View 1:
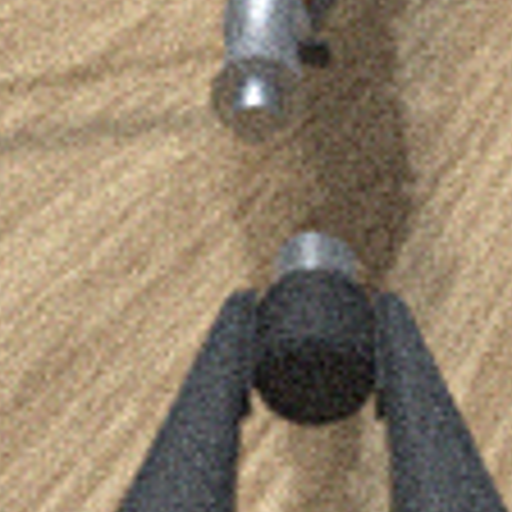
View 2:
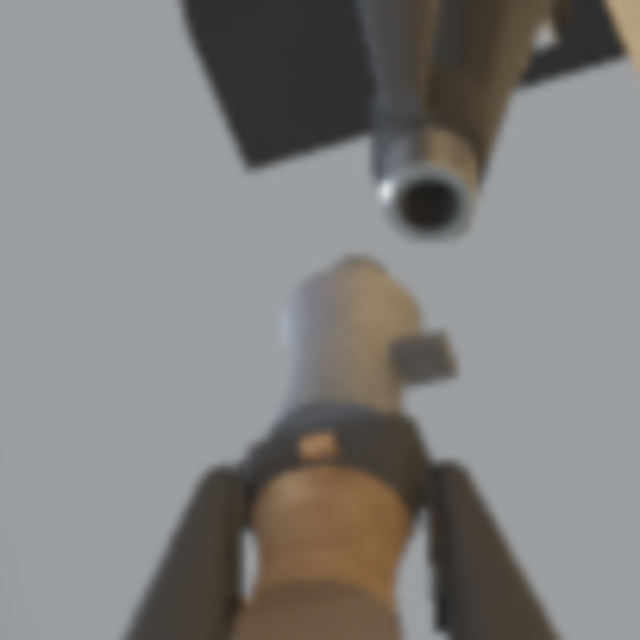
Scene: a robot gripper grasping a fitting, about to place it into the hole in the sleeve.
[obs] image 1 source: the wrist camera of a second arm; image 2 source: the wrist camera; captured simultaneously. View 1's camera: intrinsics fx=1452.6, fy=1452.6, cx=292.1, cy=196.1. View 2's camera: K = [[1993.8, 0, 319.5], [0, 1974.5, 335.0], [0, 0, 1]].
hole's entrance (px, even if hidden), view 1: (315, 267)
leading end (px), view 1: (254, 125)
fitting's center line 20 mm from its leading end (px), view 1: (262, 54)
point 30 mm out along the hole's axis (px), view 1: (316, 147)
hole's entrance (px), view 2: (429, 205)
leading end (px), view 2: (357, 281)
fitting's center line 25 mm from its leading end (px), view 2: (341, 430)
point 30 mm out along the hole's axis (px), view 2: (430, 350)
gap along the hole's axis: 27.2 mm
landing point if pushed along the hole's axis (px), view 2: (363, 153)
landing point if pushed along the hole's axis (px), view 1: (246, 233)
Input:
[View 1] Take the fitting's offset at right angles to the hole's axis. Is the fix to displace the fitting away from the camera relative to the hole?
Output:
Yes
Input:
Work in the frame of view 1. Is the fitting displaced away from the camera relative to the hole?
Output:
No
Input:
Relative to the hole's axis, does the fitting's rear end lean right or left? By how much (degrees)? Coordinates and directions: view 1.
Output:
1.1° right
